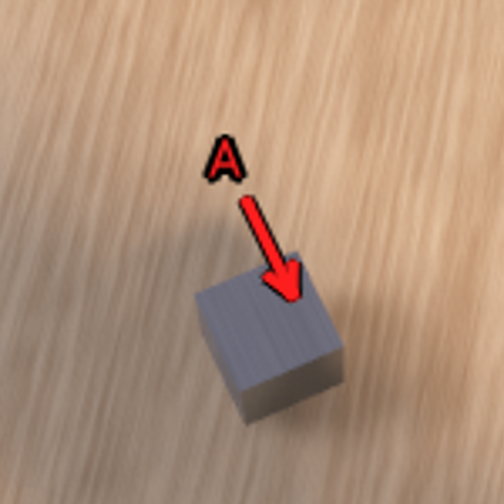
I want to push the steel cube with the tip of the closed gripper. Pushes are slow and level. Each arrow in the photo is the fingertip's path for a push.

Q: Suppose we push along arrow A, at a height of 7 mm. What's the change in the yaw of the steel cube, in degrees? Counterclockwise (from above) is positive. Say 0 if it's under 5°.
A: -28
